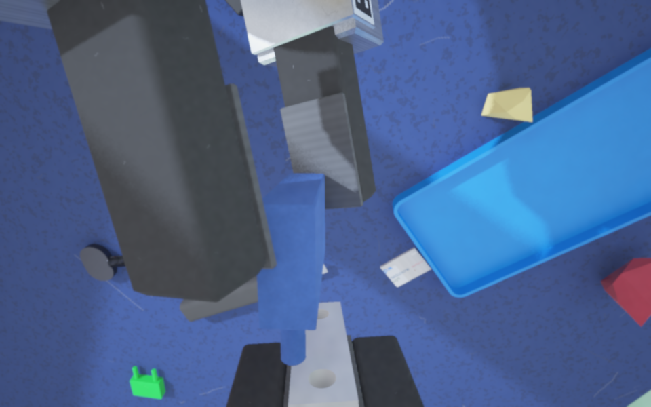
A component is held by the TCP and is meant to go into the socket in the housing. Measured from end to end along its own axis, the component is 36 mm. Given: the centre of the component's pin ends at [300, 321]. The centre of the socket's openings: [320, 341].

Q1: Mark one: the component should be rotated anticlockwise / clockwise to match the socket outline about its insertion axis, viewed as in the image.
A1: anticlockwise

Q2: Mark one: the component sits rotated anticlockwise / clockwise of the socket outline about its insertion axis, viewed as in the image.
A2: clockwise

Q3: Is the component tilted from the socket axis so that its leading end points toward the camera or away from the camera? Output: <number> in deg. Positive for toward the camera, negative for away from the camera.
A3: -2

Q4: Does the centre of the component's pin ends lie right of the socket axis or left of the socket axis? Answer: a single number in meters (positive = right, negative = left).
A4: -0.005

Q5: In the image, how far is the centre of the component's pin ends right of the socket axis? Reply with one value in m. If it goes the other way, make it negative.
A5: -0.005

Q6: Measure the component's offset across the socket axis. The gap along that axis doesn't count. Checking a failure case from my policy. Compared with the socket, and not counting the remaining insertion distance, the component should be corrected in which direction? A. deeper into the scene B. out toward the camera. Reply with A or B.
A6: A

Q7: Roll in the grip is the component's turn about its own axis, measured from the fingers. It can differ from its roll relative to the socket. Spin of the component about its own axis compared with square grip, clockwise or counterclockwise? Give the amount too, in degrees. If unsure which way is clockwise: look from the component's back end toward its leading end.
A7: counterclockwise, 25°

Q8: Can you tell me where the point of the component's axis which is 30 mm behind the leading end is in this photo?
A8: [298, 209]

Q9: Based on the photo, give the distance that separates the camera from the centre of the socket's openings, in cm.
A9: 10.1 cm

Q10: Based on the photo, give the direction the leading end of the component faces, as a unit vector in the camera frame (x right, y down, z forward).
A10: [0.00, 0.98, 0.22]

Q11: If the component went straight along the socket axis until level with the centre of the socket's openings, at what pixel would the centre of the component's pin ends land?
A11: [302, 349]

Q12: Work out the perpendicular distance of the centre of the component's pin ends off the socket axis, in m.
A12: 0.006 m
